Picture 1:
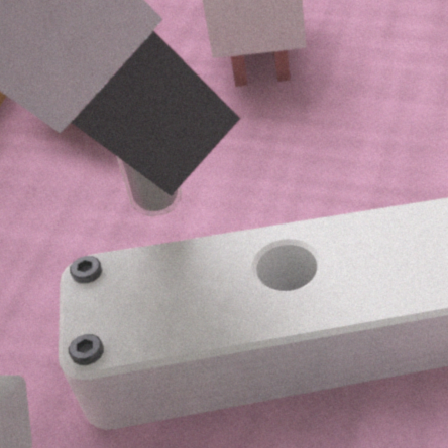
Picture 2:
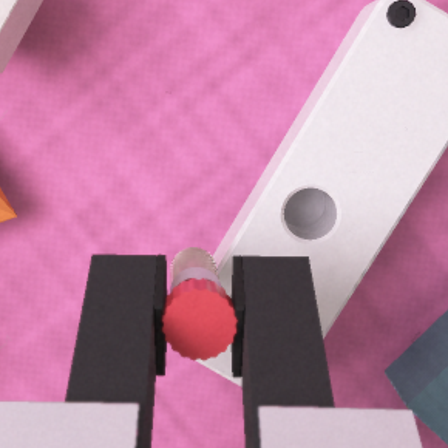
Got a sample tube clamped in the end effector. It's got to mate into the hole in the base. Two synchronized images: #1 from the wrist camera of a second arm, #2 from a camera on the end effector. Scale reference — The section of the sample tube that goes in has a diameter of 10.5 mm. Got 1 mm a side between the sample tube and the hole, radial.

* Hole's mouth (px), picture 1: (286, 264)
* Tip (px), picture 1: (156, 199)
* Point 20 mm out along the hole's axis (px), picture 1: (278, 195)
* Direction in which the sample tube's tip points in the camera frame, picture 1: [-0.03, 0.63, 0.78]
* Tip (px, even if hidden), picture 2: (193, 268)
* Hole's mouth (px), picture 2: (310, 214)
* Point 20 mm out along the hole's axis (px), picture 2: (324, 230)
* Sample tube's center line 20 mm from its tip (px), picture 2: (195, 291)
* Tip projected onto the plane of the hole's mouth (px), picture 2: (193, 262)
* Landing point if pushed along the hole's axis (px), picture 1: (162, 220)
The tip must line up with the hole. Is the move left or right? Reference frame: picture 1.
Right
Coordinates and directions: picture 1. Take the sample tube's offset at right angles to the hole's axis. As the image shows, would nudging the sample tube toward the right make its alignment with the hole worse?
No
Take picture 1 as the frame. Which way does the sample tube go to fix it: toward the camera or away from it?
Toward the camera, 18.9 mm.
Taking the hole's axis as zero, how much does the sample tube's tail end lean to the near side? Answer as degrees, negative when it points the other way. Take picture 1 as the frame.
2
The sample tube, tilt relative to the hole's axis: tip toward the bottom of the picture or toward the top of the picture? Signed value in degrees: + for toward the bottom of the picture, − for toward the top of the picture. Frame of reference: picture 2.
0
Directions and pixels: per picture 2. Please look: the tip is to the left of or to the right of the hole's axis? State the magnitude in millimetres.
27.3 mm left
